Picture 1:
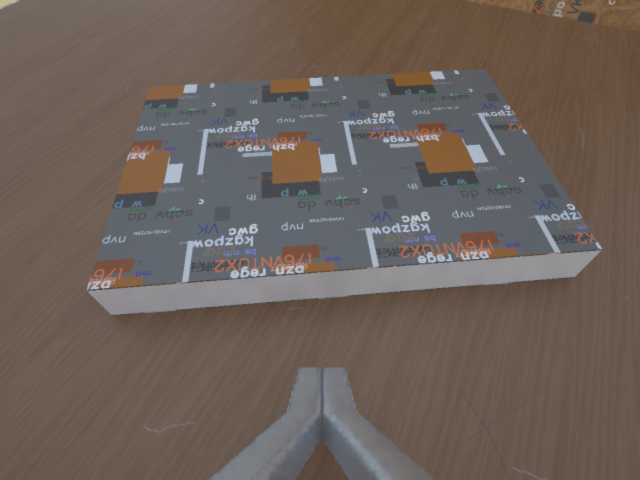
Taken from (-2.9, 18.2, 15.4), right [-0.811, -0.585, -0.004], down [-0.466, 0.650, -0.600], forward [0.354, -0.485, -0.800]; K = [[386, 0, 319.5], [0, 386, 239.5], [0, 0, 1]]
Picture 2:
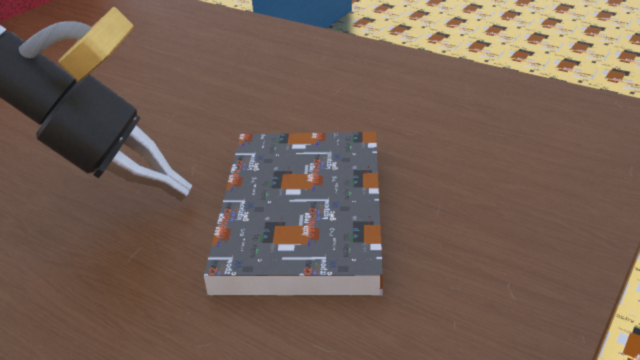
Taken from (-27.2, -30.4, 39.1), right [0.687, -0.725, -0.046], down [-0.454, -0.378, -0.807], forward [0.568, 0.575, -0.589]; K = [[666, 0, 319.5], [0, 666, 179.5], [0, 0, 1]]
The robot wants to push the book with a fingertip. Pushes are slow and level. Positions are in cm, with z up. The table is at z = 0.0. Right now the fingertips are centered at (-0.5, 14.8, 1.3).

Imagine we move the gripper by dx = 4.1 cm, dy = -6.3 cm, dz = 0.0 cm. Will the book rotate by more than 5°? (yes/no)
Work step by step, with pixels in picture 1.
The push goes from (321, 382) to (328, 221).
In picture 1, it goes mostly up.
The center of mass is at (333, 169).
The push's line passes through the center of mass.
Pushing up, through the center of mass, slides it with almost no turn.
Answer: no
